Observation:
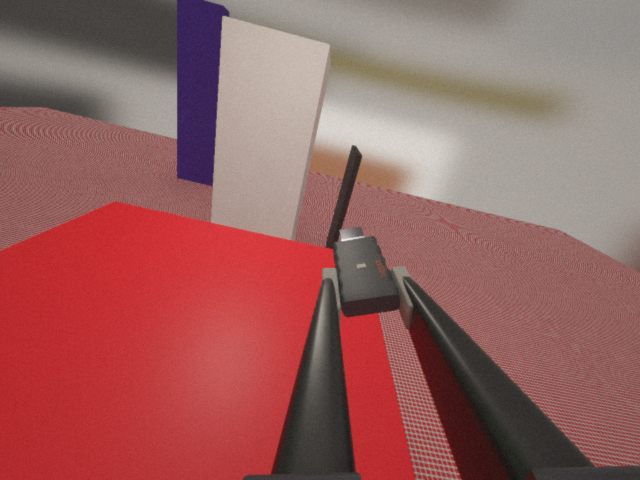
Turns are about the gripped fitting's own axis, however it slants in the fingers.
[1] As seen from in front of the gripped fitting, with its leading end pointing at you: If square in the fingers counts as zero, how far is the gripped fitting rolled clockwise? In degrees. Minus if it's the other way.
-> 9

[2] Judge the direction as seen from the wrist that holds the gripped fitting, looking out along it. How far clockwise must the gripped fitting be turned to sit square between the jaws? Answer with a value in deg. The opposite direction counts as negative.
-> 9
